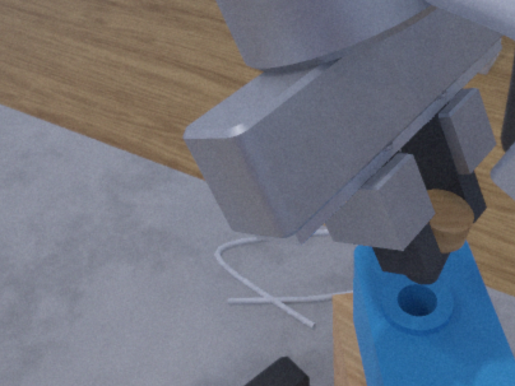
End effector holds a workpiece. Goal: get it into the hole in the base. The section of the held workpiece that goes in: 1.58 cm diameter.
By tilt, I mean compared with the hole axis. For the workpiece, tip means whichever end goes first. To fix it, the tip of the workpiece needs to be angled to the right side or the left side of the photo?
It needs to be angled to the right side.
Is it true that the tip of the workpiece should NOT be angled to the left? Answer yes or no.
yes
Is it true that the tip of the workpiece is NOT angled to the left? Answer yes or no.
no
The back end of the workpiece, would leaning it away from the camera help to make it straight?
No
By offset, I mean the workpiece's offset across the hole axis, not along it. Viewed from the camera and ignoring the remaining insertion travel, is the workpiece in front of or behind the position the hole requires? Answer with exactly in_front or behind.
in_front
